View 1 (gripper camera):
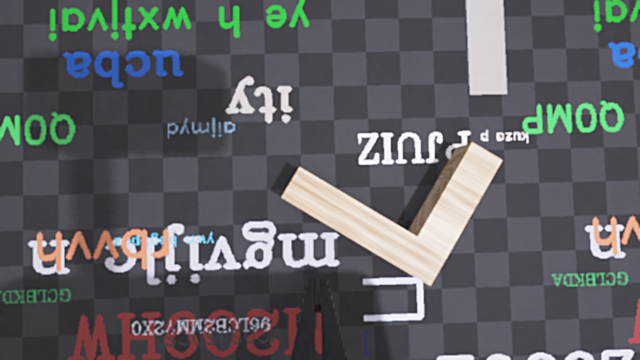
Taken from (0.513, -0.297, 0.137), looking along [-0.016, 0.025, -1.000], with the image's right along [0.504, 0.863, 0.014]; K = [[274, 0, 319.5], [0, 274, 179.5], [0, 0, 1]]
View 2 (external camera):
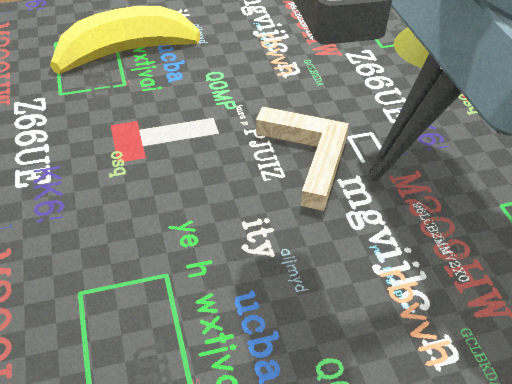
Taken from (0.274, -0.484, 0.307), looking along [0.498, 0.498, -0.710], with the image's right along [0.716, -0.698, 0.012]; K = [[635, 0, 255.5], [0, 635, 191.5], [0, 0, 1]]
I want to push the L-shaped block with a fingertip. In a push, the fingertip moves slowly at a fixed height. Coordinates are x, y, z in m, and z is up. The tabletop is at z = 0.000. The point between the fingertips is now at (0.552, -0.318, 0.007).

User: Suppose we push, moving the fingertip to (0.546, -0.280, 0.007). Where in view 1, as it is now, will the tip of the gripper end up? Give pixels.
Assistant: (380, 228)

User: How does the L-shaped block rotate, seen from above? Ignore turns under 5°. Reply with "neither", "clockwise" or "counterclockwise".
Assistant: neither
